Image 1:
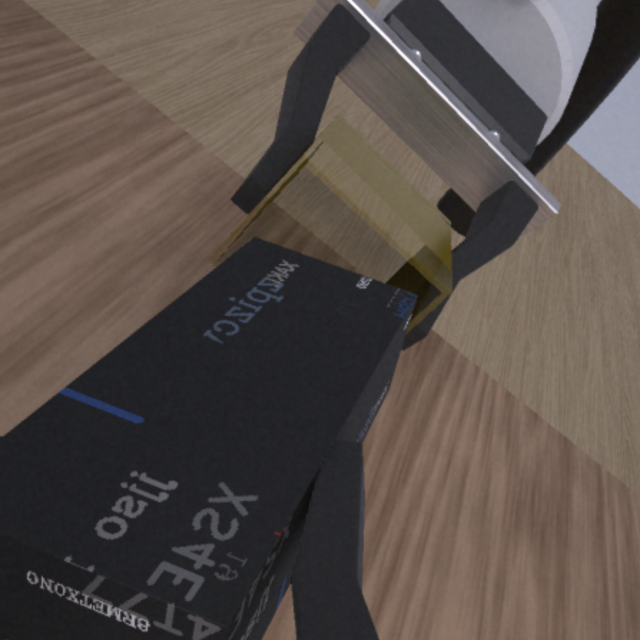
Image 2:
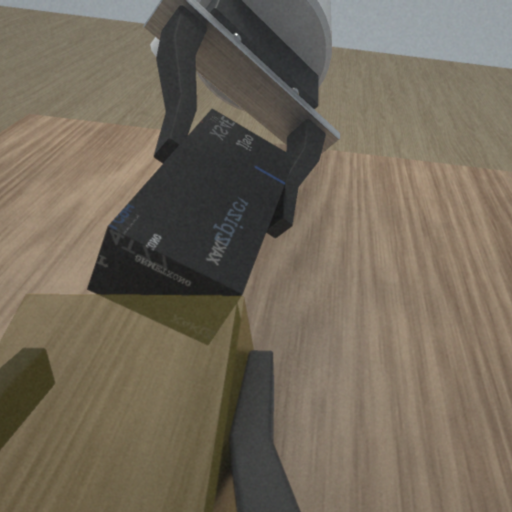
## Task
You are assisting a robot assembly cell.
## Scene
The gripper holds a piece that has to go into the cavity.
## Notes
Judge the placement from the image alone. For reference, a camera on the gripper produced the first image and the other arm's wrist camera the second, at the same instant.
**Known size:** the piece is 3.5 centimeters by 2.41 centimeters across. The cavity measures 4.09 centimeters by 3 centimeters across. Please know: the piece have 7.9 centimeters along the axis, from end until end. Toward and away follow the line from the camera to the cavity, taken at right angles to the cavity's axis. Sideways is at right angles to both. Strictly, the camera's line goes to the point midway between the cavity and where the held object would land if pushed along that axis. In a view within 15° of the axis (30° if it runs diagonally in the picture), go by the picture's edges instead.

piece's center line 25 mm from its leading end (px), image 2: [195, 236]
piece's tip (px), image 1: [324, 315]
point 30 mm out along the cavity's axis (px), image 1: [306, 336]
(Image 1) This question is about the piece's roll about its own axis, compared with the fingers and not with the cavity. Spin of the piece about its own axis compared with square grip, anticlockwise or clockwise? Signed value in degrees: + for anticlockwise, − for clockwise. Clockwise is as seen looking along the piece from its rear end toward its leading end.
-16
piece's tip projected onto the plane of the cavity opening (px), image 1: [334, 287]
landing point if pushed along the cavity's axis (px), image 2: [147, 341]
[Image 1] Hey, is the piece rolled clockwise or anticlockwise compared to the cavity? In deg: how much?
29 degrees anticlockwise
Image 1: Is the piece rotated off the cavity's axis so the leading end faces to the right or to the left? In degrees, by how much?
10 degrees right
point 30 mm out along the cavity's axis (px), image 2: [183, 244]
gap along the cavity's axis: 14.6 mm
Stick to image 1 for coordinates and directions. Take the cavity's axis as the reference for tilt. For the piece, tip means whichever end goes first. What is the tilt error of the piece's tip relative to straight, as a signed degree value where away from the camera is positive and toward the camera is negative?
-7°
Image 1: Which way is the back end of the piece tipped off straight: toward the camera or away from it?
The back end is tipped away from the camera.
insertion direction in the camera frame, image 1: [0.03, -0.39, 0.92]
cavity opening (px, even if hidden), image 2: [156, 338]
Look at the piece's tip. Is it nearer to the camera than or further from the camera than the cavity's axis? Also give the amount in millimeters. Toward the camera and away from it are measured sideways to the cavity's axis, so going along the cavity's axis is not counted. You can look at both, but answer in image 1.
2.3 mm further
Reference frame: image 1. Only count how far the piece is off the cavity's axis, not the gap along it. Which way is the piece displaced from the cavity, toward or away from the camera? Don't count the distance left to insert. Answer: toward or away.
away
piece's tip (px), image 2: [162, 292]
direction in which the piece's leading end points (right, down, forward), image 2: [-0.13, 0.61, -0.78]
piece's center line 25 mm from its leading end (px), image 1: [273, 378]
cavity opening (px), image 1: [330, 276]
